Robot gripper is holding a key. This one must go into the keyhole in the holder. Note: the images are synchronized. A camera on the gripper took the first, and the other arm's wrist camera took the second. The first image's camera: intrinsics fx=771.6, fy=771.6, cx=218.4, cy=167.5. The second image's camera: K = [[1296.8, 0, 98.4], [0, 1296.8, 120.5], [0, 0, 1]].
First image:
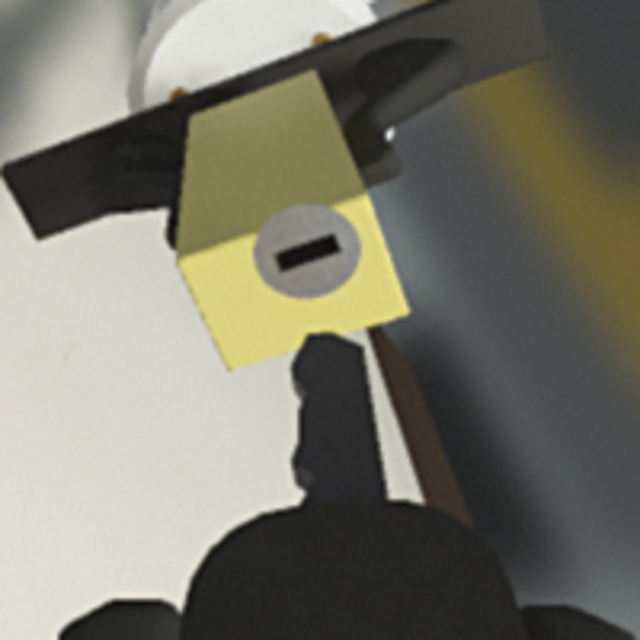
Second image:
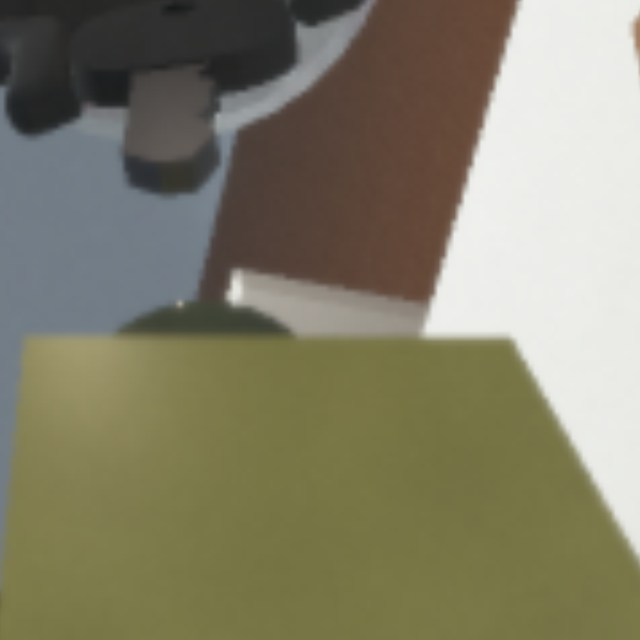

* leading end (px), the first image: (321, 343)
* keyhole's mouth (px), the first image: (307, 252)
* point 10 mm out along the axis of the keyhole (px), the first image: (315, 294)
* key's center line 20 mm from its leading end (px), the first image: (335, 506)
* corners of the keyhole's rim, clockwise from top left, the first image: (272, 253), (334, 232), (341, 251), (280, 272)
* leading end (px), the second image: (177, 177)
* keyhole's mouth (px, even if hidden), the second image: (201, 412)
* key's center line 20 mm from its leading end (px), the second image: (180, 86)
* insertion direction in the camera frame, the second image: [0.00, 0.36, -0.93]
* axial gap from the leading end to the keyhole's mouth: 2.4 cm
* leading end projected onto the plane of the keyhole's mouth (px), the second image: (202, 356)
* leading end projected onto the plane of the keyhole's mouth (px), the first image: (298, 229)

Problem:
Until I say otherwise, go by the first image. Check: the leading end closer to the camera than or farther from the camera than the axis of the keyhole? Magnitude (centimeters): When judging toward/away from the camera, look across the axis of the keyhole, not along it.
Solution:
0.4 cm closer

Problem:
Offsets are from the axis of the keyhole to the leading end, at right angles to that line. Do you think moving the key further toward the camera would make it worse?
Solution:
Yes

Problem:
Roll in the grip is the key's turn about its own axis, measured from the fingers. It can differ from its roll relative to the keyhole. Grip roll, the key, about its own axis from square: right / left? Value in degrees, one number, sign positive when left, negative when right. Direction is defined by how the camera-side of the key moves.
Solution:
+13

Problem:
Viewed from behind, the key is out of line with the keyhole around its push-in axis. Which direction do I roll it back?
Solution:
Counterclockwise

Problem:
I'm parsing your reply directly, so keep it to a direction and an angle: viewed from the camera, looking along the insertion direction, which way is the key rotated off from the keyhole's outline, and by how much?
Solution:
clockwise 10°
